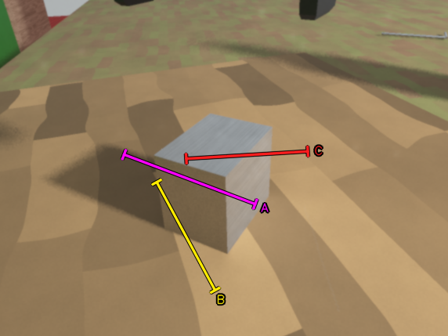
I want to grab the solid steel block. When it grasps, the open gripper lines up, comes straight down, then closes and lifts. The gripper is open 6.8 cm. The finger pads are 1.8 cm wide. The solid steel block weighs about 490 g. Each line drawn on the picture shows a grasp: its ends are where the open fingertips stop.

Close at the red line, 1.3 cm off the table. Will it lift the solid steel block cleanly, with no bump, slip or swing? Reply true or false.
false
